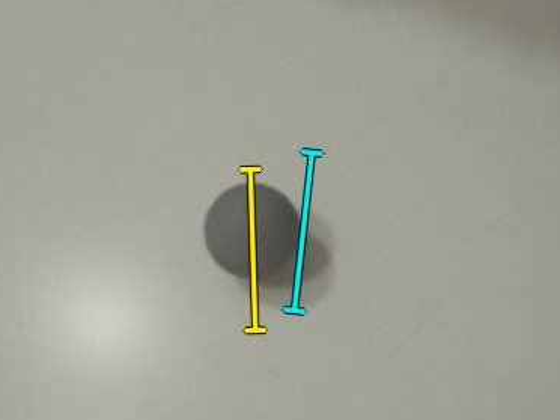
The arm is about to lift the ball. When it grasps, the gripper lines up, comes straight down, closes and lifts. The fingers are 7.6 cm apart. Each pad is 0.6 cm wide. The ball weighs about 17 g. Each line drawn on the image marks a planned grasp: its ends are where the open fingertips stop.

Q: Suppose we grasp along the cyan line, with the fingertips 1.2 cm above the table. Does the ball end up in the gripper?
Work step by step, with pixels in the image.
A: Open fingertips: (294, 310) and (311, 152)
Way in: clear.
The fingers overlap it by 1.7 cm from their tips.
They only catch its edge, so the first finger pushes it aside.
Answer: No
